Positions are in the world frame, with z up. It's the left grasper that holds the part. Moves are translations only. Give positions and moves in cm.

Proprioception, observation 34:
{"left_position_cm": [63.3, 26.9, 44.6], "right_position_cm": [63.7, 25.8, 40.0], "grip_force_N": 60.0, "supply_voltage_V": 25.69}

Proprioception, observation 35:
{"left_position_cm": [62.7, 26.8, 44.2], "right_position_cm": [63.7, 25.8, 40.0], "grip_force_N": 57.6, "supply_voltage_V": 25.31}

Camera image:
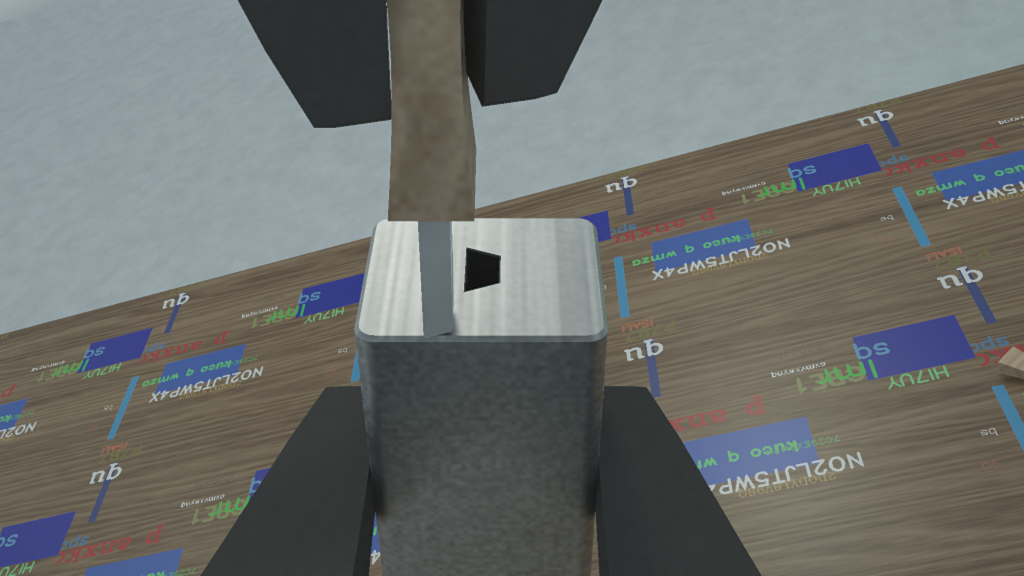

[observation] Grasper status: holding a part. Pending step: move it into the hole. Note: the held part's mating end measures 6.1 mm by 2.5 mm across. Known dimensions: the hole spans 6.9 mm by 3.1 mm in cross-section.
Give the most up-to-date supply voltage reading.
25.31 V
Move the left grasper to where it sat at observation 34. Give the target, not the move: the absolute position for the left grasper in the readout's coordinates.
[63.3, 26.9, 44.6]
